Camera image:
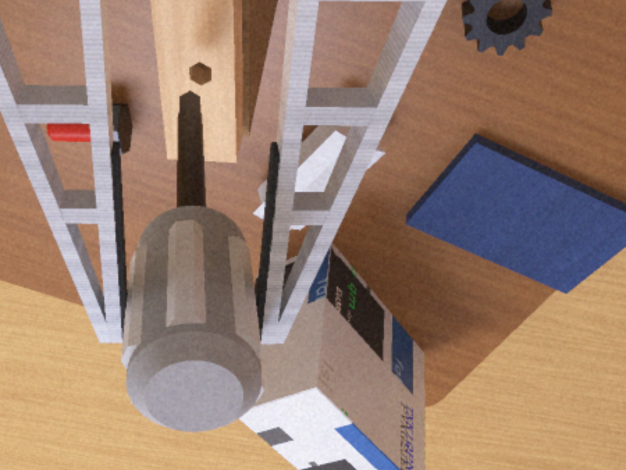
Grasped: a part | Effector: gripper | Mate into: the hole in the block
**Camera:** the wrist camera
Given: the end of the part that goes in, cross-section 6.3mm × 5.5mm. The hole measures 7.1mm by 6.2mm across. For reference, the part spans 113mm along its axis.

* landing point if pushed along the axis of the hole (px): (198, 73)
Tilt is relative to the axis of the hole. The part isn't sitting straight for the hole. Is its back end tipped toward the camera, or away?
Toward
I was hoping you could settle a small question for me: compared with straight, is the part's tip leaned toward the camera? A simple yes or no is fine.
No
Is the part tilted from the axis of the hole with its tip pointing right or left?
left
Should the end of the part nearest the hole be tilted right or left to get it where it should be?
right
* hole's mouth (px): (200, 73)
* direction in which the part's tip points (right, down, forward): [0.00, -0.67, 0.74]
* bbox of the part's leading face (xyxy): [179, 90, 200, 112]
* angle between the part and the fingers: 90 deg
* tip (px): (189, 101)
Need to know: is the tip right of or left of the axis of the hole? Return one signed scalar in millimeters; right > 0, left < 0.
-1
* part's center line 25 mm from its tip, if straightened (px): (172, 160)
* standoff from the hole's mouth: 13 mm
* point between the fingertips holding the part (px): (191, 335)
